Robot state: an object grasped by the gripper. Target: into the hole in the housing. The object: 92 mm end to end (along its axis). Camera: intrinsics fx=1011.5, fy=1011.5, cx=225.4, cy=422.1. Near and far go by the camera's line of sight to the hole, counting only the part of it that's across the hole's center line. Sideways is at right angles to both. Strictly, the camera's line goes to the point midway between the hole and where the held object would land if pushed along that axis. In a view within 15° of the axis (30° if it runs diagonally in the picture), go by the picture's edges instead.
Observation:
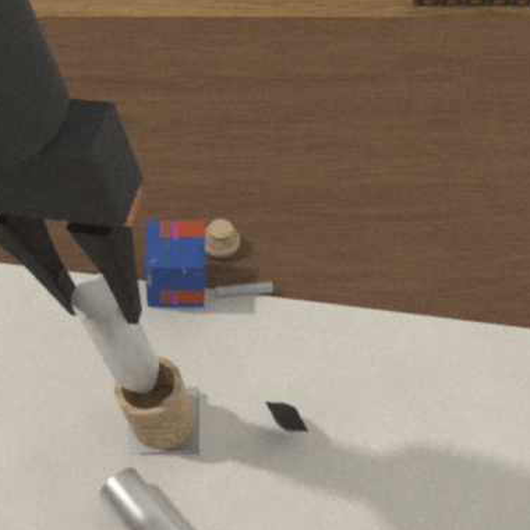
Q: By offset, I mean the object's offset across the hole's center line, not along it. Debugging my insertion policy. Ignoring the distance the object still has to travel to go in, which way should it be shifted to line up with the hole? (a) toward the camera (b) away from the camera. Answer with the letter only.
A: a

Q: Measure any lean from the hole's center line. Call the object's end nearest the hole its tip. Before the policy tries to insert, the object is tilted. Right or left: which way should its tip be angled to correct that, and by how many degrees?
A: Left, 3 degrees

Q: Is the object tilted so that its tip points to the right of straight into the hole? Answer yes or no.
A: yes

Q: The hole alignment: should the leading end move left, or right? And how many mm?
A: right, 2.0 mm
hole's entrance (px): (148, 385)
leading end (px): (143, 381)
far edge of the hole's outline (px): (138, 364)
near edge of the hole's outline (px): (157, 406)
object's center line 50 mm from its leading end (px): (119, 338)
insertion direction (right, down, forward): [0.14, 0.46, 0.88]
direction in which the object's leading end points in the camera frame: [0.19, 0.44, 0.88]
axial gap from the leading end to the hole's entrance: 1.6 mm
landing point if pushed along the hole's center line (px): (143, 383)
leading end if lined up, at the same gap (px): (147, 383)
